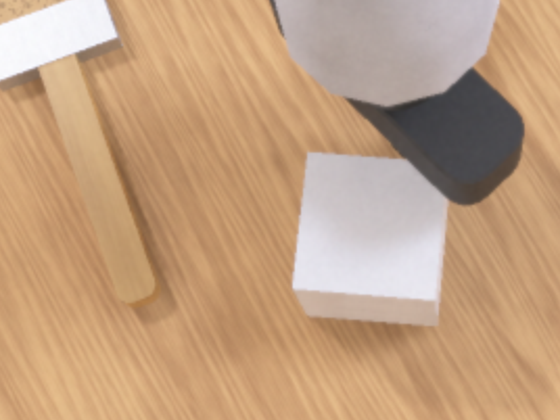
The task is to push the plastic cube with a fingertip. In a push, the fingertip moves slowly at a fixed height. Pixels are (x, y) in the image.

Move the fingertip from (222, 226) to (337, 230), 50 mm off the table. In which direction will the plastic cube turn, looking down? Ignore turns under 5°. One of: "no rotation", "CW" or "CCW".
no rotation

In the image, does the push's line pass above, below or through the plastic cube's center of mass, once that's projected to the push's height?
Through it

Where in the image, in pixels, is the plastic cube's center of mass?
(374, 242)

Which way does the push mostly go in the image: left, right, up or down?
right
